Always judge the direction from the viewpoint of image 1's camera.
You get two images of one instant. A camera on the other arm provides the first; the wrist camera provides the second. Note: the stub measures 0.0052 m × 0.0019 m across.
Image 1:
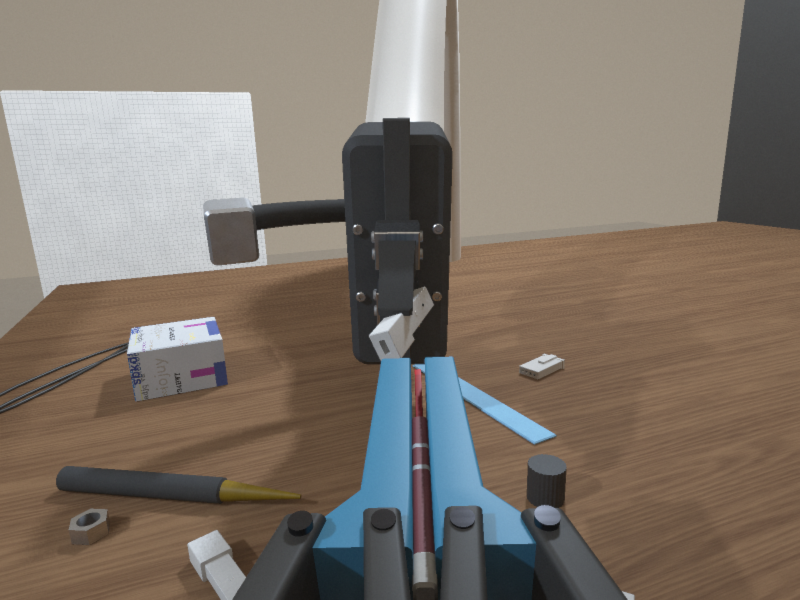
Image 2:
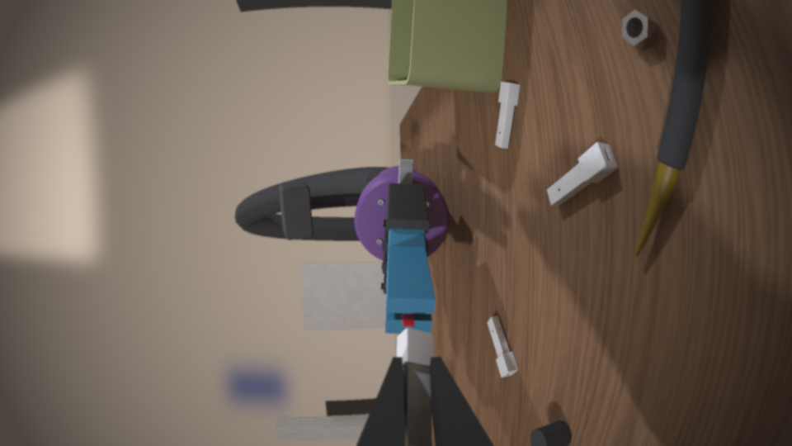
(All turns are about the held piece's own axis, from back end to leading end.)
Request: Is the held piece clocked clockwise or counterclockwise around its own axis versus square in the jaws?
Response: counterclockwise

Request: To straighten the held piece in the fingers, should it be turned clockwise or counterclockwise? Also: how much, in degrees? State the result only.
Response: 25 deg clockwise
